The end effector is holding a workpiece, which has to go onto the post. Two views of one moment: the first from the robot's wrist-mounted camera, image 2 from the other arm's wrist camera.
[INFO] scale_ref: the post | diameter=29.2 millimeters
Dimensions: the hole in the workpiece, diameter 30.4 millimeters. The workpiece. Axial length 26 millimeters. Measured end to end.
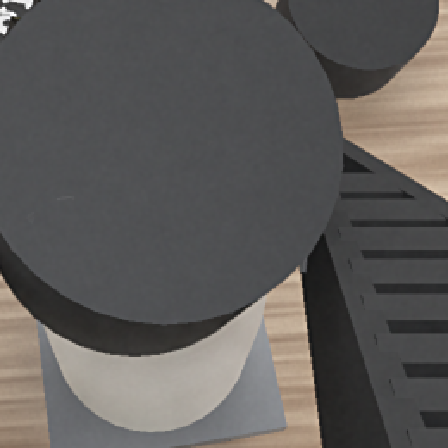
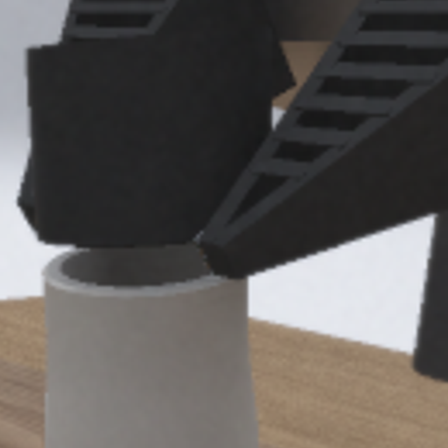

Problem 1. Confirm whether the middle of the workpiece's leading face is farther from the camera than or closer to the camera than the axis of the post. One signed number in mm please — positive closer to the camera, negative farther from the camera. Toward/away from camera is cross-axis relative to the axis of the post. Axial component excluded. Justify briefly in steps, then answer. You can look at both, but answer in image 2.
Image 2: leading end at [152, 231], post at [143, 262]
Image 1: leading end at [133, 201], post at [151, 212]
Let g be the gap along the axis, d the offset away from image 2's camera, and s the offset to the right in image 2
s ≈ 1.5 mm
In image 2 it looks 4.2 mm out along the axis: 0.96 g + 0.28 d = 4.2
In image 1 it looks -2.0 mm across the axis (right is positive): 0.76 d - 0.65 s = -2.0
Solving: g = 4.8 mm, d = -1.3 mm
Final answer: +1.3
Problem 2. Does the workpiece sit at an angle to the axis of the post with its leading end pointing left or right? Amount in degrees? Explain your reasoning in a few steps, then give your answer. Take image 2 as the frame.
Leading end at [152, 231]
20 mm back along its center line: [147, 85]
If it were straight, that would be at [148, 87]
The difference has a component of 0.2 px left
At about 7.48 px/mm, that's 0.2 / 7.48 = 0.0 mm
Its tail end leans asin(0.0 / 20) = 0° that way
Final answer: 0 deg
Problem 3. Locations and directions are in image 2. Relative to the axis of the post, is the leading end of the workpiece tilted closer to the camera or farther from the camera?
closer
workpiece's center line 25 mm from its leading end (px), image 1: [159, 134]
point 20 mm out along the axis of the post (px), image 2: [138, 121]
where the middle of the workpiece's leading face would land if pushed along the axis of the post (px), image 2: [153, 264]
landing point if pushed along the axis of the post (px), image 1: [134, 214]
